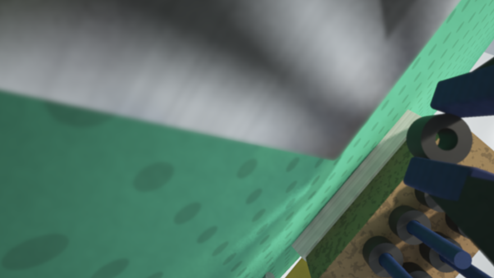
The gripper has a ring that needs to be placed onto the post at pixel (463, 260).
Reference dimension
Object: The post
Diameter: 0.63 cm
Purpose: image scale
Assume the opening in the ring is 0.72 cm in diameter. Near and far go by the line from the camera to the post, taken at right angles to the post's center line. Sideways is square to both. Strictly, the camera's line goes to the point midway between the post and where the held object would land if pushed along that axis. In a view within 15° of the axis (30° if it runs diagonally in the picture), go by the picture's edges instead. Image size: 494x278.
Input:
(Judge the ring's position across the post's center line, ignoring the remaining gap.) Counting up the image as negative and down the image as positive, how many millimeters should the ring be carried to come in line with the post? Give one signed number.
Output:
+35.1 mm
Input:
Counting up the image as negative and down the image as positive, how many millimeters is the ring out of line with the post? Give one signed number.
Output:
-35.1 mm
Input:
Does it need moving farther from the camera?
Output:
Yes.
